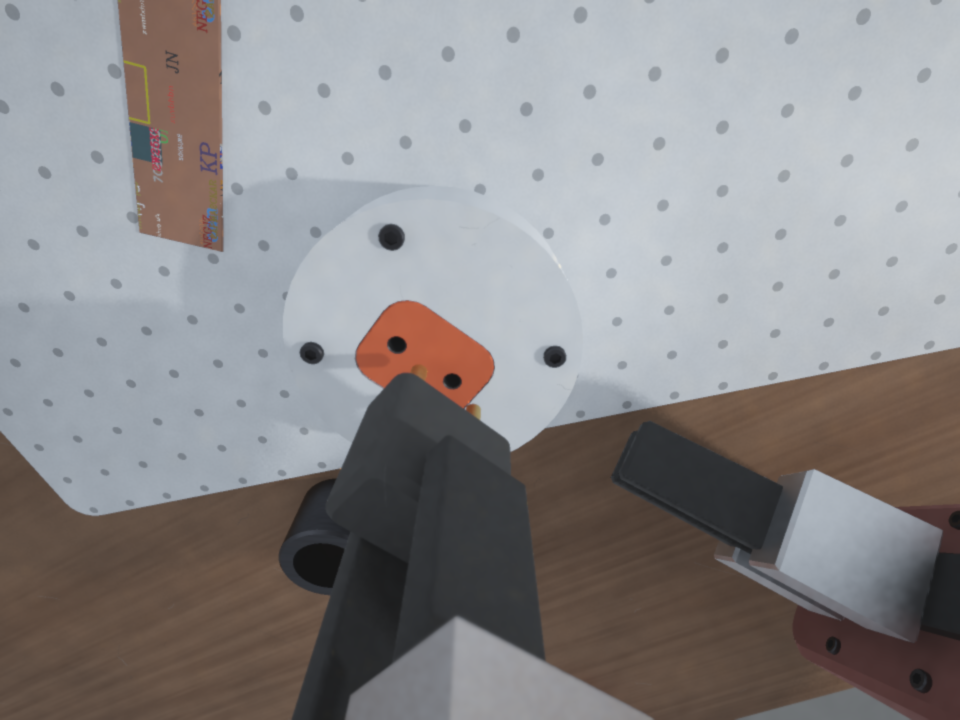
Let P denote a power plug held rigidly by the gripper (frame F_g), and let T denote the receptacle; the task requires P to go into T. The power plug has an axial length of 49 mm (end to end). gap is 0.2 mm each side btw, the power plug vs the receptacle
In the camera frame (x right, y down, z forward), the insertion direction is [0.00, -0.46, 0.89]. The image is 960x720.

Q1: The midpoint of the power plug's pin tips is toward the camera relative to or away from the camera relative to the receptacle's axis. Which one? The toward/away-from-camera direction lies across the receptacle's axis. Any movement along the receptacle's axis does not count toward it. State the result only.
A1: Away
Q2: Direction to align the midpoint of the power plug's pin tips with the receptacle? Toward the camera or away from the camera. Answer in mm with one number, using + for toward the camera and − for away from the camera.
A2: +3
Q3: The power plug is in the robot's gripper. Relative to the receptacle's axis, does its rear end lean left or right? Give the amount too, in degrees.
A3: Left, 2°
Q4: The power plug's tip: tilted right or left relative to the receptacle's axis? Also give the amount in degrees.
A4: Right, 2°
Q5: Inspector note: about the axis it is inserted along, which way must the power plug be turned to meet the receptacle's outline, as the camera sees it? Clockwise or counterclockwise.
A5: counterclockwise
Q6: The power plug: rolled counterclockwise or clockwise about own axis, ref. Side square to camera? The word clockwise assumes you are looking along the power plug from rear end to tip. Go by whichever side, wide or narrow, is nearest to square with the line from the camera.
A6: Clockwise
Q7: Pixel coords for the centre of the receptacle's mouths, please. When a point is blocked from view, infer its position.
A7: (425, 363)
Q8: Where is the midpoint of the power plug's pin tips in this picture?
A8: (447, 390)
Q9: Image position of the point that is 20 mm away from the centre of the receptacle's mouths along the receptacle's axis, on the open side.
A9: (416, 403)
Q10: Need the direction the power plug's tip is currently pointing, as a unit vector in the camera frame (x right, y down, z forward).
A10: [0.04, -0.49, 0.87]
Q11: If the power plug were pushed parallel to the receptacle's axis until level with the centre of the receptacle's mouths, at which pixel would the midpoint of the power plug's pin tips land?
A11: (448, 378)
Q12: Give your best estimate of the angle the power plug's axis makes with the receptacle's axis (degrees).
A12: 3°
